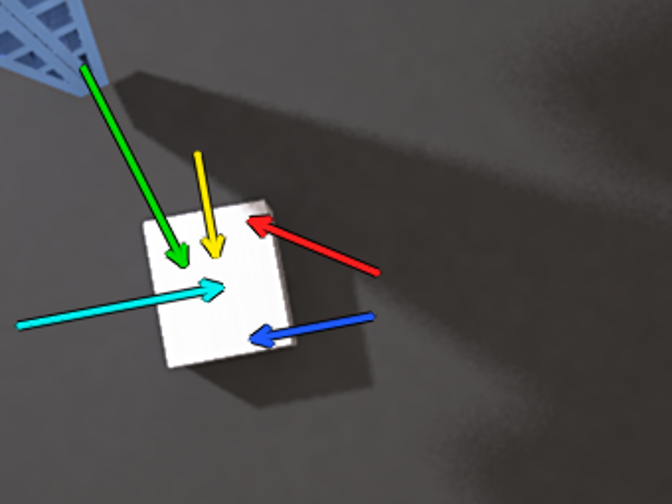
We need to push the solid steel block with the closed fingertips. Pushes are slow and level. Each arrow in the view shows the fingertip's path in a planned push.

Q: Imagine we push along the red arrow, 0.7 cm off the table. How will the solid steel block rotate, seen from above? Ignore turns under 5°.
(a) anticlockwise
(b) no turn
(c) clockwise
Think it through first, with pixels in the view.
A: The push goes from [376, 272] to [251, 220].
In the view, it goes mostly left.
The center of mass is at [222, 286].
The push's line passes above the center of mass.
Pushing left, above the center of mass, turns it counterclockwise.
Answer: a
